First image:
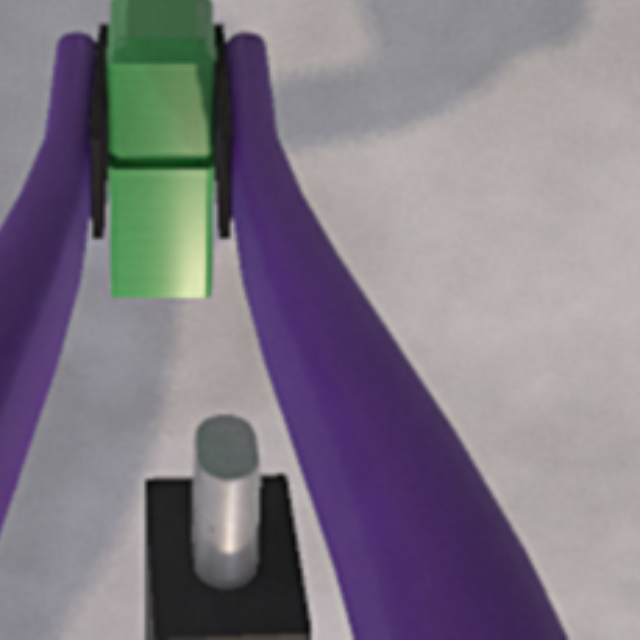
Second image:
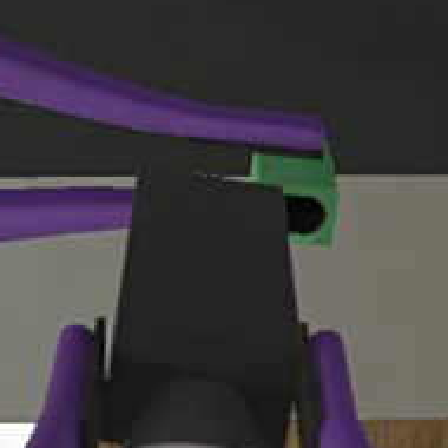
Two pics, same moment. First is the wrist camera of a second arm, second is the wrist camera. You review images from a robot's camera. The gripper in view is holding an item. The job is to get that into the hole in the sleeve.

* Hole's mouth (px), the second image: (294, 214)

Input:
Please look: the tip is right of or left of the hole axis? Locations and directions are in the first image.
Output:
Right

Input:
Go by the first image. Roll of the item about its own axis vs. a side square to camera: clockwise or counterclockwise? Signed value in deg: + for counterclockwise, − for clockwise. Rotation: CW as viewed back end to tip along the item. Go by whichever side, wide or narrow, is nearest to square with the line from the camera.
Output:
-6
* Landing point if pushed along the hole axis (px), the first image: (228, 354)
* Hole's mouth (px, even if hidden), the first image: (161, 257)
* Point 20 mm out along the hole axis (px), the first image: (161, 436)

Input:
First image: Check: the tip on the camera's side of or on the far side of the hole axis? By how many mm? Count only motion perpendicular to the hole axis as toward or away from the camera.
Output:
13 mm to the camera's side
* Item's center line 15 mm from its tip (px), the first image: (223, 580)
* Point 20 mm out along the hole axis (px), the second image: (301, 269)
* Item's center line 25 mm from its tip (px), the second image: (202, 265)
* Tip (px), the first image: (226, 446)

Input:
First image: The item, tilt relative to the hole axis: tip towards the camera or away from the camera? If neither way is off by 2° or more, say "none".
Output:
none

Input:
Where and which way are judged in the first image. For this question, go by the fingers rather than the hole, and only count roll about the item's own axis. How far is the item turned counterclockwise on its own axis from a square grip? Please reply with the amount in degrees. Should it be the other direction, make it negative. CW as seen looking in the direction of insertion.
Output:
-7
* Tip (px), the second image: (204, 192)
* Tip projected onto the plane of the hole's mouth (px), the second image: (205, 169)
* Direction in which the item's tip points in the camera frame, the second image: [0.01, -0.37, 0.93]

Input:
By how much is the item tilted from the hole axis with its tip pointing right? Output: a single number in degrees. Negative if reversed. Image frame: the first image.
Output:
0

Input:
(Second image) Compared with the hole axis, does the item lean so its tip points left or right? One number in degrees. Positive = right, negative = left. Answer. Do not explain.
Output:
-1

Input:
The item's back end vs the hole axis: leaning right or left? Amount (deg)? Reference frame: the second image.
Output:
1° right
